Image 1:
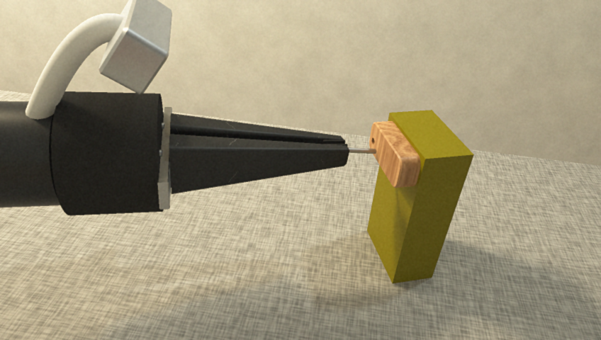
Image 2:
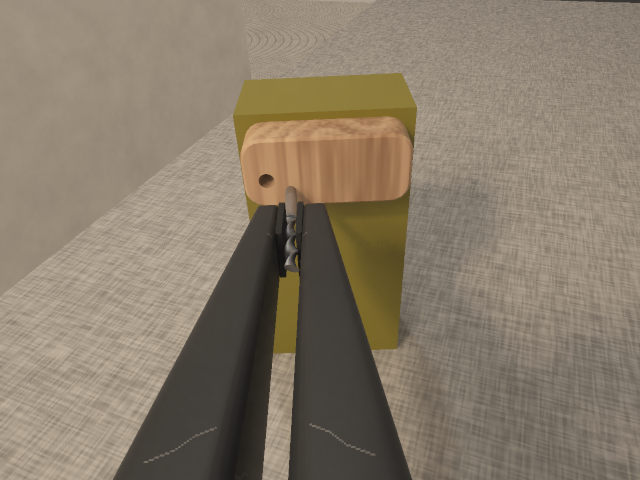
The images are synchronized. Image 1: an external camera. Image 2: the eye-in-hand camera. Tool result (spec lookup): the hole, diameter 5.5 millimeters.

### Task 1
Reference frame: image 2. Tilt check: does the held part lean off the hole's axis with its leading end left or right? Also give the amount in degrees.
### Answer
left, 1 deg
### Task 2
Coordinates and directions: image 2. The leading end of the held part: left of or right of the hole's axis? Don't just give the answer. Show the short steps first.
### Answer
Leading end at (290, 190), hole at (266, 181)
Gap along the axis ≈ 0.4 mm
Pushed straight in, it lands at (290, 190)
Its miss has a component of 25.1 px right
Scale that way ≈ 2.87 px/mm
Offset = 25.1 / 2.87 = 8.7 mm
Final answer: right
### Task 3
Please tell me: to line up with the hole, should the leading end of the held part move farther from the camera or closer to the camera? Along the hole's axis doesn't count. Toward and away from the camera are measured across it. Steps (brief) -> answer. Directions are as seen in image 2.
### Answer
Image 2: leading end at (290, 190), hole at (266, 181)
Image 1: leading end at (375, 151), hole at (373, 141)
Let g be the gap along the axis, d the offset away from image 2's camera, and s the offset to the right in image 2
s ≈ 8.7 mm
In image 2 it looks 2.0 mm out along the axis: 0.51 g + 0.86 d - 0.04 s = 2.0
In image 1 it looks -1.2 mm out along the axis: 0.93 g + 0.26 d - 0.26 s = -1.2
Solving: g = 0.5 mm, d = 2.5 mm
Final answer: closer
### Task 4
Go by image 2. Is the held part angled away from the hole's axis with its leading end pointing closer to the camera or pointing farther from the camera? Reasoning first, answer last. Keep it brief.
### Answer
Leading end at (290, 190)
50 mm back along its center line: (291, 260)
If it were straight, that would be at (284, 288)
The difference has a component of 26.2 px closer to the camera
At about 2.86 px/mm, that's 26.2 / 2.86 = 9.2 mm
Its tail end leans asin(9.2 / 50) = 11° that way, so its leading end points farther from the camera
Final answer: farther
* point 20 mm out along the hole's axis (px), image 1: (348, 143)
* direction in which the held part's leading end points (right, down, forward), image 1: [0.94, 0.03, 0.35]
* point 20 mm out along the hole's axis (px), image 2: (261, 213)
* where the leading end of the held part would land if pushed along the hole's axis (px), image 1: (376, 151)
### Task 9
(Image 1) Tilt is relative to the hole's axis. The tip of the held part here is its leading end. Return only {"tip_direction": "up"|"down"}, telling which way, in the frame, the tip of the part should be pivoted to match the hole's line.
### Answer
{"tip_direction": "up"}
